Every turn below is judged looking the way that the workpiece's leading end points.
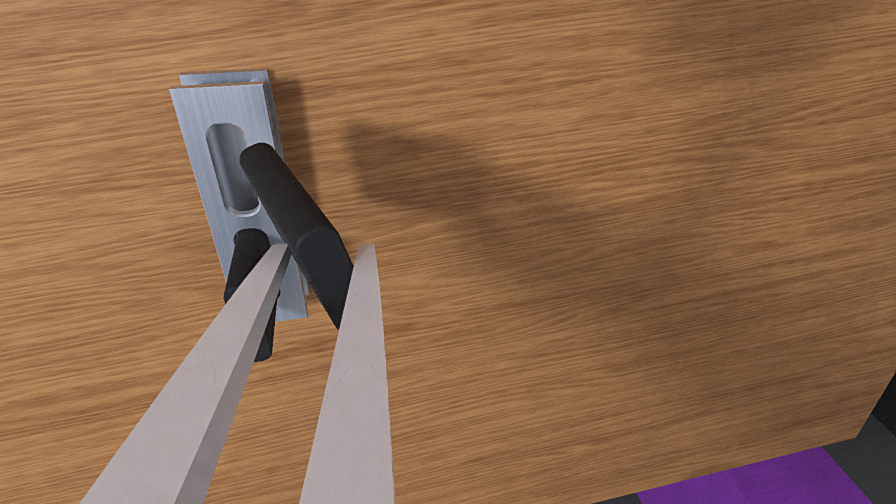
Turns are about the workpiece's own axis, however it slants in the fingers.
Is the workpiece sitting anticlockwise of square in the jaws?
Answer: Yes
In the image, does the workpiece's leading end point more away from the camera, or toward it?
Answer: Away
